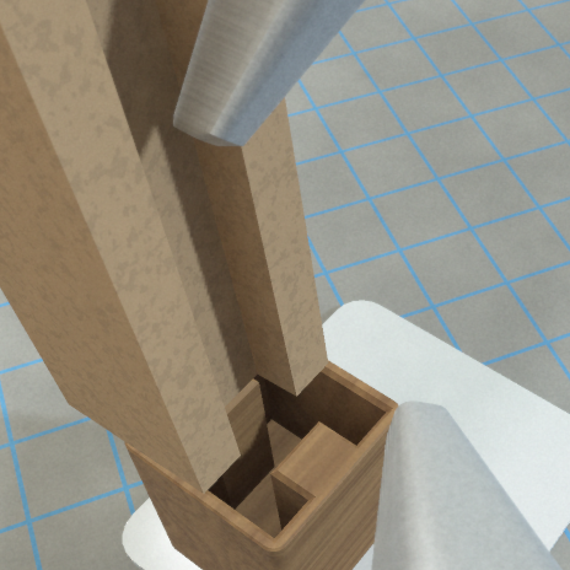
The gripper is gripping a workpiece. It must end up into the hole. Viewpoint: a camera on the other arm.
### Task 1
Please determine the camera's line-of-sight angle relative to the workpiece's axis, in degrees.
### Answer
41°
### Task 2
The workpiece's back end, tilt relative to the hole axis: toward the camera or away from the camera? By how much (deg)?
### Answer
Away, 4°
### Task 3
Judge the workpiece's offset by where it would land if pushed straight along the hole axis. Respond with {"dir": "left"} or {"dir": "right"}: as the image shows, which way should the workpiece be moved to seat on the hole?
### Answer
{"dir": "right"}
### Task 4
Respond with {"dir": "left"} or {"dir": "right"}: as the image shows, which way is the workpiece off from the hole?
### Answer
{"dir": "left"}
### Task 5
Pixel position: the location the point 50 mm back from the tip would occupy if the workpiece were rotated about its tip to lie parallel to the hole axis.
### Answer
(130, 146)
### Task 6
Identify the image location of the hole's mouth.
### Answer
(264, 423)
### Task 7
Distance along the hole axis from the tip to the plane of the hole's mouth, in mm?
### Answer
11.1 mm
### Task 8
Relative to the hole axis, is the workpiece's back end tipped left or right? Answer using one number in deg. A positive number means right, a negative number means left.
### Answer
-3
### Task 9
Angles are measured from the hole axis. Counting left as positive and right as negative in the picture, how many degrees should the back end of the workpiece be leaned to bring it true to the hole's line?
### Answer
-3°
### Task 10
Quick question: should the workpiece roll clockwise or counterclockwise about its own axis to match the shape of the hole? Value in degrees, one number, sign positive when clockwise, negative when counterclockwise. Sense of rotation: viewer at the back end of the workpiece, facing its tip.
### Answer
1
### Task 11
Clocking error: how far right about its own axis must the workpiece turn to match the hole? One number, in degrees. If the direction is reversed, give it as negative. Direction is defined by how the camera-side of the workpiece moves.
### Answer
-1
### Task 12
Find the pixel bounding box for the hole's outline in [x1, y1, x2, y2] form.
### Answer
[152, 331, 375, 531]
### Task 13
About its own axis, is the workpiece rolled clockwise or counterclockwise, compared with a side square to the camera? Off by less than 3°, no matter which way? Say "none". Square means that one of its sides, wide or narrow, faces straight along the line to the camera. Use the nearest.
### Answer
Counterclockwise
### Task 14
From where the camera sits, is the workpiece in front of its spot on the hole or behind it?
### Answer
behind
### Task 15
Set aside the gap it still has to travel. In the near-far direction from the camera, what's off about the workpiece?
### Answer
It's too far from the camera.
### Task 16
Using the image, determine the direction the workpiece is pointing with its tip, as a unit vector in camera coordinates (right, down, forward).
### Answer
[0.06, 0.59, 0.81]
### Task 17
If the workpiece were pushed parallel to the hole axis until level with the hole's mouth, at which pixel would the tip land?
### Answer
(210, 422)
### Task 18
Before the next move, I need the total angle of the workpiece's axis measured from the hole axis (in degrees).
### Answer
5°
